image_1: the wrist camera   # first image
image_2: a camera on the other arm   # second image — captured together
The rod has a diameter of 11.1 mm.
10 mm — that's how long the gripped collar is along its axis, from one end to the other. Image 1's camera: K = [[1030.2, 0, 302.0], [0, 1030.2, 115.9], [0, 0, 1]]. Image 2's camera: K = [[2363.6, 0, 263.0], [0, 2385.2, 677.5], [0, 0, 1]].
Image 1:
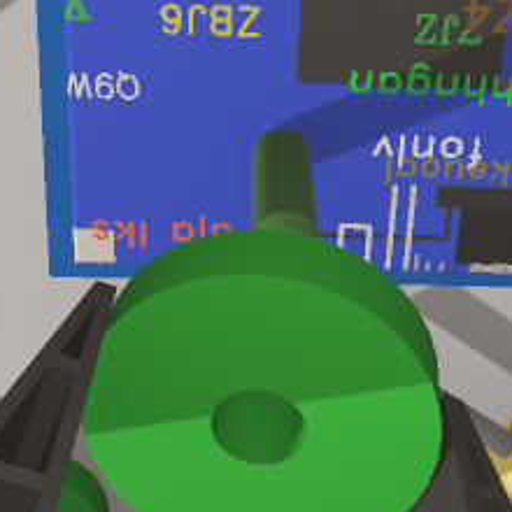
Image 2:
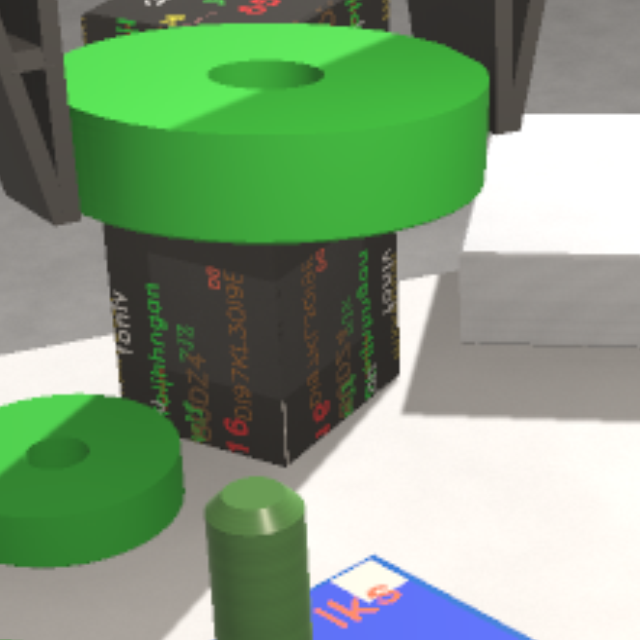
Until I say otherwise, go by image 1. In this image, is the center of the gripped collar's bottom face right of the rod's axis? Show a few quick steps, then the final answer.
Leading end at (268, 373), rod at (285, 247)
Gap along the axis ≈ 35.6 mm
Pushed straight on, it lands at (266, 238)
Its miss has a component of 19.3 px left
Scale that way ≈ 6.18 px/mm
Offset = 19.3 / 6.18 = 3.1 mm
Answer: no
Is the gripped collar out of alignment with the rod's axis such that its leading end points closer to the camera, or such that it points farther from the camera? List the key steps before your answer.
Leading end at (268, 373)
10 mm back along its center line: (258, 427)
If it were straight, that would be at (268, 424)
The difference has a component of 2.6 px farther from the camera
At about 6.7 px/mm, that's 2.6 / 6.7 = 0.4 mm
Its tail end leans asin(0.4 / 10) = 2° that way, so its leading end points closer to the camera
Answer: closer
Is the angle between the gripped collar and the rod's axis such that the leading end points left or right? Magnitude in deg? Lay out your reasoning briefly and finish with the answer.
Leading end at (268, 373)
10 mm back along its center line: (258, 427)
If it were straight, that would be at (268, 424)
The difference has a component of 10.4 px left
At about 8.29 px/mm, that's 10.4 / 8.29 = 1.3 mm
Its tail end leans asin(1.3 / 10) = 7° that way, so its leading end points right
Answer: 7 degrees right
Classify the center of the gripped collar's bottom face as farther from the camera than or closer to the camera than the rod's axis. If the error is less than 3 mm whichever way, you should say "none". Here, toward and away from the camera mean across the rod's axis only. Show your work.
Image 1: leading end at (268, 373), rod at (285, 247)
Image 2: leading end at (265, 176), rod at (253, 493)
Let g be the gap along the axis, d the offset away from image 1's camera, and s the offset to the right in image 1
s ≈ -3.1 mm
In image 1 it looks 16.1 mm out along the axis: 0.5 g + 0.87 d + 0.02 s = 16.1
In image 2 it looks 31.2 mm out along the axis: 0.86 g + 0.37 d - 0.34 s = 31.2
Solving: g = 36.0 mm, d = -2.1 mm
Answer: none
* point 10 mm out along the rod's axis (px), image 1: (287, 280)
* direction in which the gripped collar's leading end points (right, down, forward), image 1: [0.09, -0.42, 0.90]
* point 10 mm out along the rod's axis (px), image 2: (247, 410)
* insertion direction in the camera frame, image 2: [0.06, 0.82, 0.57]
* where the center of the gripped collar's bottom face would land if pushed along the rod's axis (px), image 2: (285, 486)
